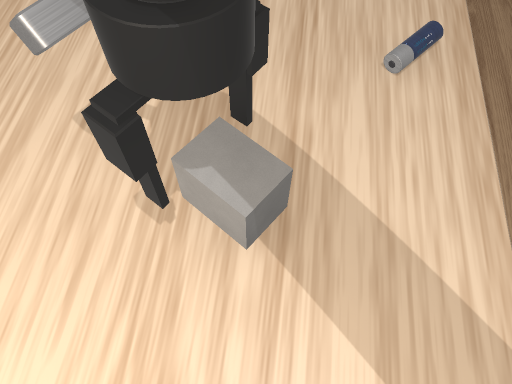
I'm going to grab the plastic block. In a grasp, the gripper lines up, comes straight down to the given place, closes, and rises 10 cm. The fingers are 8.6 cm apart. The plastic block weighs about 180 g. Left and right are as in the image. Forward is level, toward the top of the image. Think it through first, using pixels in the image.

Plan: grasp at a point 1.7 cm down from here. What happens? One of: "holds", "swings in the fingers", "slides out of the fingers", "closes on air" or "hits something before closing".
Open fingertips: (166, 207) and (239, 135)
Their height above the table: 2.4 cm
Way in: clear.
The fingers overlap it by 3.4 cm from their tips.
Width at the pads: 4.9 cm
Once gripped, the pads press on it head-on.
Weight: about 180 g
Center of mass: (233, 184), 3.1 cm horizontally from the middle of where it's gripped
The pads can hold that.
Answer: holds
